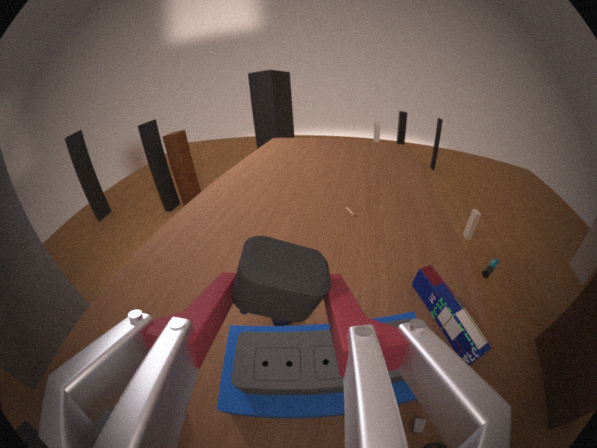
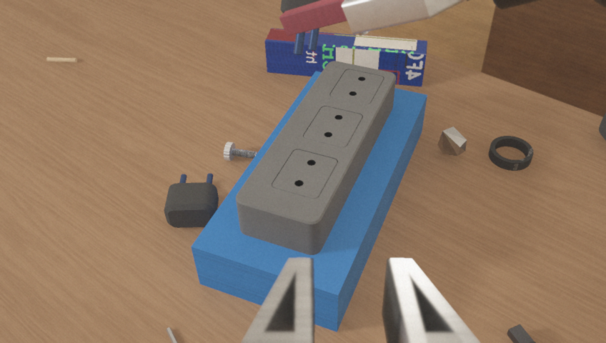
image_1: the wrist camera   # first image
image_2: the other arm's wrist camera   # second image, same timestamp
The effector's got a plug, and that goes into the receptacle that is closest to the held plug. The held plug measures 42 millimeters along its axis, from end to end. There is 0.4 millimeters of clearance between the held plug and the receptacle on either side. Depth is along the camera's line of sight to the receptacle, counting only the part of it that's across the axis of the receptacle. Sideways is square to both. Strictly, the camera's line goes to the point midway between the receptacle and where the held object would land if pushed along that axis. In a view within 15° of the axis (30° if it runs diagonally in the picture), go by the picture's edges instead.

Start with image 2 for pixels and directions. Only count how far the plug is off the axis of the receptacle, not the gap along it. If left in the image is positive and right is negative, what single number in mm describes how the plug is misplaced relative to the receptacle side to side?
-1.6 mm
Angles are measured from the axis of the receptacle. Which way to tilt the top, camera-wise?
Toward the camera.
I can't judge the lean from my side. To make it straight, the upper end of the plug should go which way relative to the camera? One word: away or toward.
toward
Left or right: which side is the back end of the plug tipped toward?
Right
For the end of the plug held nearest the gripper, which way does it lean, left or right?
right
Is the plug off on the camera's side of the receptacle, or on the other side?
the other side
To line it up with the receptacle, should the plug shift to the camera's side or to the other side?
the camera's side
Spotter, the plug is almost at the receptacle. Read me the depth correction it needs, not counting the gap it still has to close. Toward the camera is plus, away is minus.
+3.8 mm
